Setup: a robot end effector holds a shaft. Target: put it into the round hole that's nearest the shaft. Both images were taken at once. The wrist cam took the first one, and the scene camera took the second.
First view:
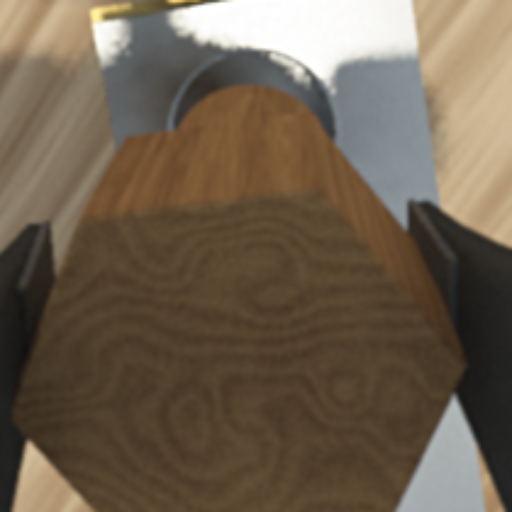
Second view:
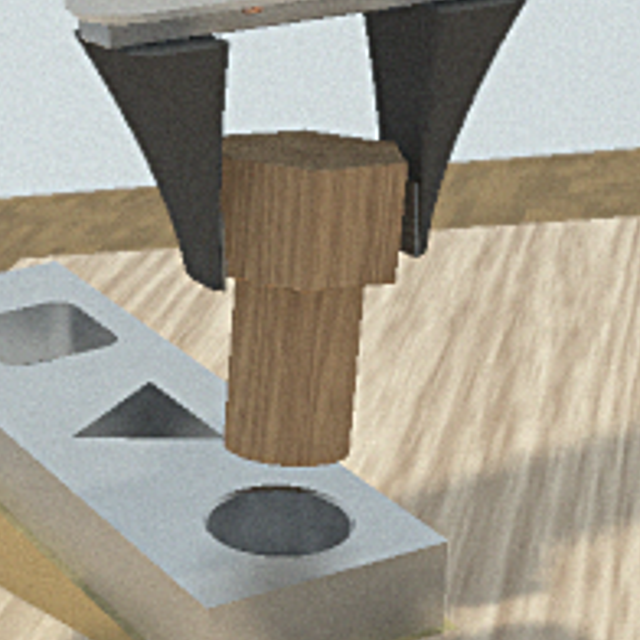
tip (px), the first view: (251, 162)
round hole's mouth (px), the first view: (254, 134)
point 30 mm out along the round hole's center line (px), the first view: (268, 163)
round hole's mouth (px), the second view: (278, 520)
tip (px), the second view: (286, 446)
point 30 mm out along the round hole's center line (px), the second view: (281, 412)
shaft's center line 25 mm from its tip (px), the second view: (294, 349)
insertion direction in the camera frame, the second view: [0.05, 0.89, 0.45]
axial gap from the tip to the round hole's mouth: 19.1 mm
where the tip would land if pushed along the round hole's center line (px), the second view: (284, 514)
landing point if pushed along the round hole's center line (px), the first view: (243, 143)

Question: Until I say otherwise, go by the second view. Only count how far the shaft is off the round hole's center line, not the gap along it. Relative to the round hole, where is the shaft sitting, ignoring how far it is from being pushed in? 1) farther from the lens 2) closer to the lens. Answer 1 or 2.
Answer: 1

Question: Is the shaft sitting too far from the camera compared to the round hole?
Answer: Yes

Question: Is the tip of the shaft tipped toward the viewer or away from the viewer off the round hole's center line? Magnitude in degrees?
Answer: 9 deg toward

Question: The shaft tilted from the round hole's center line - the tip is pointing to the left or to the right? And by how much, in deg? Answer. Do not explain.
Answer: 3 deg left

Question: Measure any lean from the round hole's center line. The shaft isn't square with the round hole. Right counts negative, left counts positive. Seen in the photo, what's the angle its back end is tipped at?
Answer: -3°

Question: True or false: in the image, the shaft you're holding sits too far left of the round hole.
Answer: False

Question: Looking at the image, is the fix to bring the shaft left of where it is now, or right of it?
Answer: The fix is to bring it left.

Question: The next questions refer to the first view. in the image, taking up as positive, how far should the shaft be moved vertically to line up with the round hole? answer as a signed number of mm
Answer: +2.0 mm
